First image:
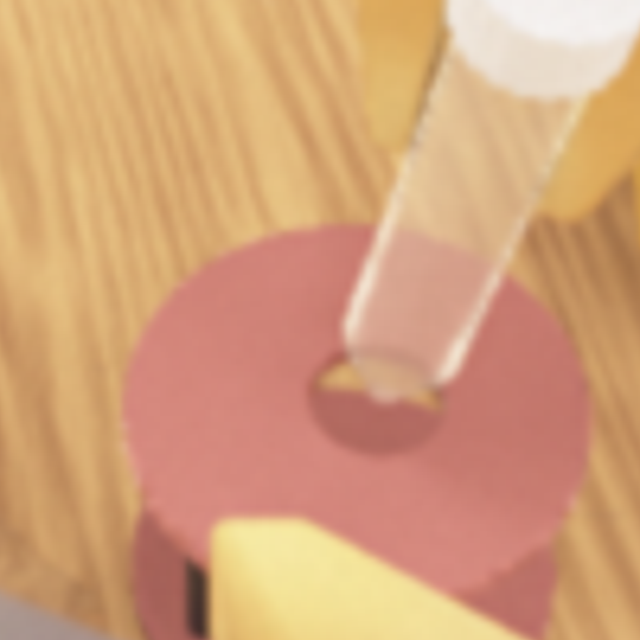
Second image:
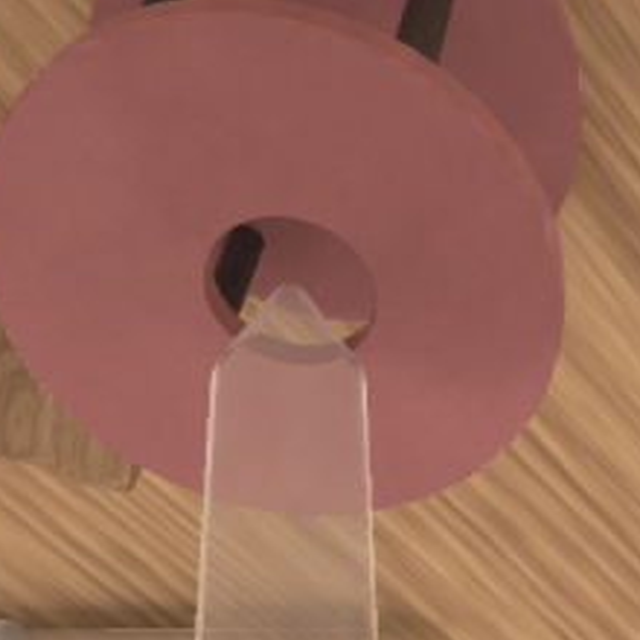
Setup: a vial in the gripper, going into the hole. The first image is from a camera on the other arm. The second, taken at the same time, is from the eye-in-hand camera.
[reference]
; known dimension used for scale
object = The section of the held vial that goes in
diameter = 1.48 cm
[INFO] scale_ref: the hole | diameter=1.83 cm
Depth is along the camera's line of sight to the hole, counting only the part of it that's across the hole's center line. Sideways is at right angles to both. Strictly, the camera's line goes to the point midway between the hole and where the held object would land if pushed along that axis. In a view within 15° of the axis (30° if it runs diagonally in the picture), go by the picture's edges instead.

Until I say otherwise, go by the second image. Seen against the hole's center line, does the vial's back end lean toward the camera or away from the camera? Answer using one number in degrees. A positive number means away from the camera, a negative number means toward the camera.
+0.7
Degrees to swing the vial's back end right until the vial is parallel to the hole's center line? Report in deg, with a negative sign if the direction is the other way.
-11.2
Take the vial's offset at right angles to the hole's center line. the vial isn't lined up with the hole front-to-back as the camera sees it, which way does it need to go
back, away from the camera
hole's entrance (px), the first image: [376, 399]
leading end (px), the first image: [382, 388]
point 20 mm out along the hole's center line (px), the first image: [386, 305]
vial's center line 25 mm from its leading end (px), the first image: [422, 294]
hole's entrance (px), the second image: [290, 294]
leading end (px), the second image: [289, 299]
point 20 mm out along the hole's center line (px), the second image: [249, 418]
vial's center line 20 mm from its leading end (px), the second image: [288, 438]
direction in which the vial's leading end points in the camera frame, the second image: [-0.08, -0.78, 0.62]
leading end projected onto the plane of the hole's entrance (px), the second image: [293, 288]
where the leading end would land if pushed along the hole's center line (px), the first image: [381, 396]
